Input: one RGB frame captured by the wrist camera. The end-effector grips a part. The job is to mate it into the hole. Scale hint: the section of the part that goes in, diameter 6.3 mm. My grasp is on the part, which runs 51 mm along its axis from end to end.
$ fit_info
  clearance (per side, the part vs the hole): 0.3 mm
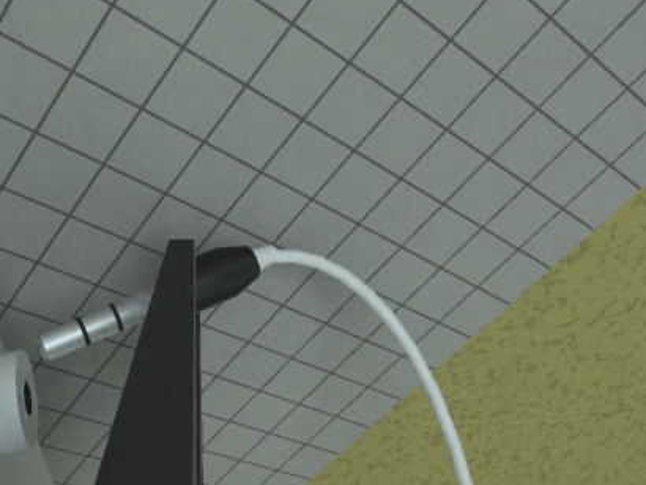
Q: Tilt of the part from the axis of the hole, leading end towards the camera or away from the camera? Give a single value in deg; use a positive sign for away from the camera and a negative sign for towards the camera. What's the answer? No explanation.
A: -12

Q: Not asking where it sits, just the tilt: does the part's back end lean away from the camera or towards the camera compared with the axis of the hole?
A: Away
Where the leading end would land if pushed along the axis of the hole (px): (28, 350)
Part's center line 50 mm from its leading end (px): (247, 263)

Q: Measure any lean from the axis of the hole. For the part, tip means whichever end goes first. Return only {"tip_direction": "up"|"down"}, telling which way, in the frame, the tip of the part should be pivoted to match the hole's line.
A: {"tip_direction": "up"}

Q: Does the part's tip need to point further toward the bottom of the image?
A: No
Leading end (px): (39, 348)
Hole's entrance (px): (27, 398)

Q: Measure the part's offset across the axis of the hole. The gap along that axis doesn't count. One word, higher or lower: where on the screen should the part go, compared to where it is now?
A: lower

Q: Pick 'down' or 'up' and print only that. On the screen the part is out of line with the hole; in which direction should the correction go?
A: down
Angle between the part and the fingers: 120 degrees
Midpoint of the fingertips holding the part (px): (186, 278)
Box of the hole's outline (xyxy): [23, 381, 31, 416]

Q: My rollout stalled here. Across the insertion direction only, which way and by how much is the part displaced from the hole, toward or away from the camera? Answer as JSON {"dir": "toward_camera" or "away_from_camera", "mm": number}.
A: {"dir": "away_from_camera", "mm": 6.2}

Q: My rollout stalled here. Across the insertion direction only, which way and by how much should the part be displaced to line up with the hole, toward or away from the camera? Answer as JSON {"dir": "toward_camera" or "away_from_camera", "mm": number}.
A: {"dir": "toward_camera", "mm": 6.2}
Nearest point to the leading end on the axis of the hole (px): (39, 396)
